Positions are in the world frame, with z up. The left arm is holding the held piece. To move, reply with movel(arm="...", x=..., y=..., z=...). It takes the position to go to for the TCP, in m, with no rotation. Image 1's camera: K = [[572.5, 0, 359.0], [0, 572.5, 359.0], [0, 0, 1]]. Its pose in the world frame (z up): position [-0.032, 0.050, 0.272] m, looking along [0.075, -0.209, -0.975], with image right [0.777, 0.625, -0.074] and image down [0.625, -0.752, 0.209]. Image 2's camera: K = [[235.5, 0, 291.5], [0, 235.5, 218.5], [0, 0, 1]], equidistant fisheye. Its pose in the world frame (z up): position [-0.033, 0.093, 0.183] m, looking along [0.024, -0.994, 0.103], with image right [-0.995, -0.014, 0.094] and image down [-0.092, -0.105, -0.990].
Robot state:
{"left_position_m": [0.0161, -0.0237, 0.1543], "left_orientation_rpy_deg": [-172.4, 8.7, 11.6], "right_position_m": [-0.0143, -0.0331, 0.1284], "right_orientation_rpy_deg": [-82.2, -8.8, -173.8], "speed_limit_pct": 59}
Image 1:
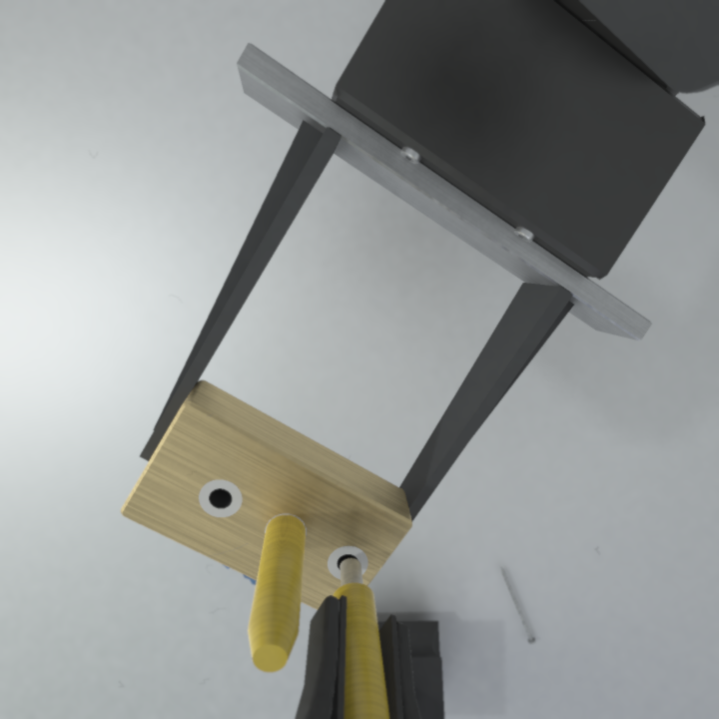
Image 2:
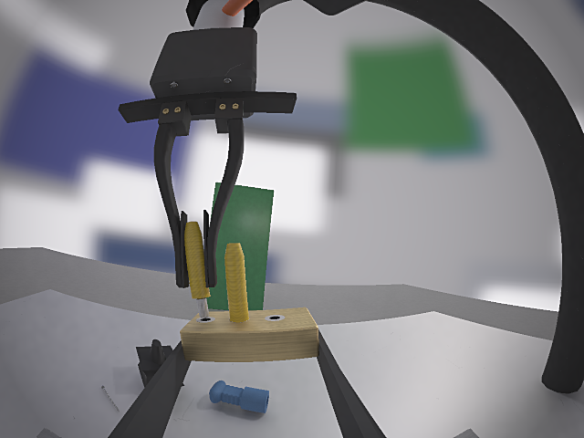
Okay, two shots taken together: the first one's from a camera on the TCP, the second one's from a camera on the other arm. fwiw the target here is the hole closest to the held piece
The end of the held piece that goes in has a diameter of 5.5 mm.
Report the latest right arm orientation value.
[-82.2, -8.8, -173.8]

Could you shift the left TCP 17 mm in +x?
movel(arm="left", x=0.0331, y=-0.0237, z=0.1543)
